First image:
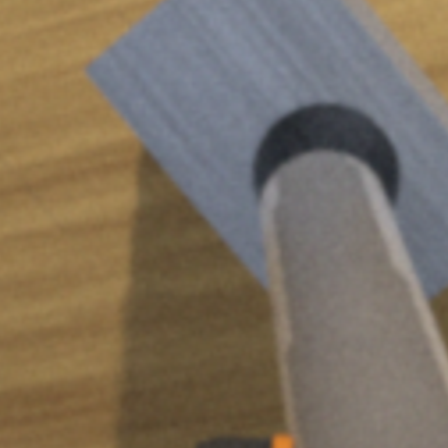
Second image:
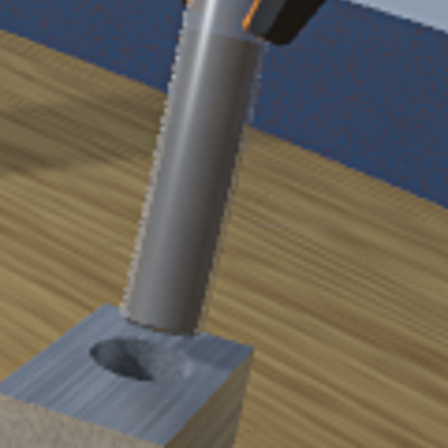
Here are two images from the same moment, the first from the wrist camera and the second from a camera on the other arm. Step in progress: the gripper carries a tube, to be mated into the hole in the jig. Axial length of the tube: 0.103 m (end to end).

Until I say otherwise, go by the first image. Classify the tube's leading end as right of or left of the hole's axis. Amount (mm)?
0 mm
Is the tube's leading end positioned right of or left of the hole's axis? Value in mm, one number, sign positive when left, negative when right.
0
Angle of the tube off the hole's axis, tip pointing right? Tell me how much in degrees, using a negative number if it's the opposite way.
-9
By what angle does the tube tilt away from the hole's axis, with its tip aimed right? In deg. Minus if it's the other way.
-9
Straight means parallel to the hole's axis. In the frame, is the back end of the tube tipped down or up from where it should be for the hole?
down
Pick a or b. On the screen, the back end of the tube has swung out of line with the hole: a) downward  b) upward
a
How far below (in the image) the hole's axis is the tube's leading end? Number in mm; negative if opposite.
3
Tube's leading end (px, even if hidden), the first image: x=322, y=208
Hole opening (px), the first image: x=326, y=176
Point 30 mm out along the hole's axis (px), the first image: x=308, y=224
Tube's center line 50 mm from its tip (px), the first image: x=371, y=399
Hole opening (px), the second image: x=141, y=359
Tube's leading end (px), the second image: x=160, y=326
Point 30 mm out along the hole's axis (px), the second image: x=166, y=213
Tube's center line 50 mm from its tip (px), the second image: x=217, y=73
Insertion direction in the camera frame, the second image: [-0.10, 0.91, 0.39]
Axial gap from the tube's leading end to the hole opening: 7 mm
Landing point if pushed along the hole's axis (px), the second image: x=154, y=358
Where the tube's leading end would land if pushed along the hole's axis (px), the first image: x=325, y=198
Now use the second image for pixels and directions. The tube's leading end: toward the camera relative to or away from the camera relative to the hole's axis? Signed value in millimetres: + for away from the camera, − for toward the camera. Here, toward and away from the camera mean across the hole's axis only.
2
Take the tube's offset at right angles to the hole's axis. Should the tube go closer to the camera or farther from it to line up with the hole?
Closer
